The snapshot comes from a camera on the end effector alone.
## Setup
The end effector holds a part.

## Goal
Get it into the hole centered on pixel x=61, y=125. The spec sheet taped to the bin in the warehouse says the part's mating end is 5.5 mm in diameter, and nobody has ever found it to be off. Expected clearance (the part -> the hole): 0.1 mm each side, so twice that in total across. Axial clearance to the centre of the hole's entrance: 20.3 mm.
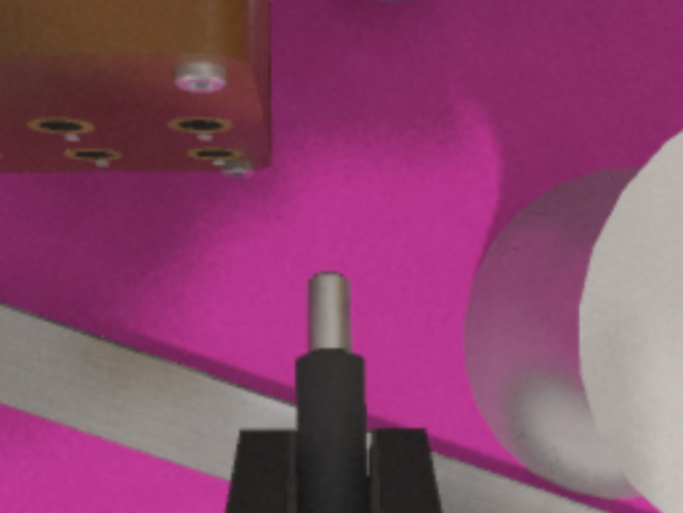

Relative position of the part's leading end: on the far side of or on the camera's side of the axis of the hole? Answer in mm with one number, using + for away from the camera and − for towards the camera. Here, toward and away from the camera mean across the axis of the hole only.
-11.6
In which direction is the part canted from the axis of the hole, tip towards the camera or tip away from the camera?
away
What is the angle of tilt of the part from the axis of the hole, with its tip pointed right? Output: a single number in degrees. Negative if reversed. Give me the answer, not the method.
2
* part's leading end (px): (328, 276)
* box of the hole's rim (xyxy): [38, 120, 83, 131]
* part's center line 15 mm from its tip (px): (330, 392)
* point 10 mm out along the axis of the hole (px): (65, 204)
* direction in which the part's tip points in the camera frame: [-0.02, -0.98, 0.19]
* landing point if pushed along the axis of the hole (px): (325, 109)
